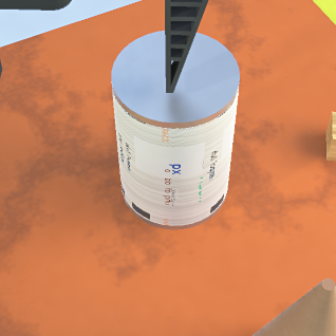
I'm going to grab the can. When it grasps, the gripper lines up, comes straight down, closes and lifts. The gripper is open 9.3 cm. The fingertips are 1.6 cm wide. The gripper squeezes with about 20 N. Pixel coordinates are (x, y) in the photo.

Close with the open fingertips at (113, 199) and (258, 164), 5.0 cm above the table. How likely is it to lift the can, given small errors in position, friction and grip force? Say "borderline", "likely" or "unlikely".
borderline
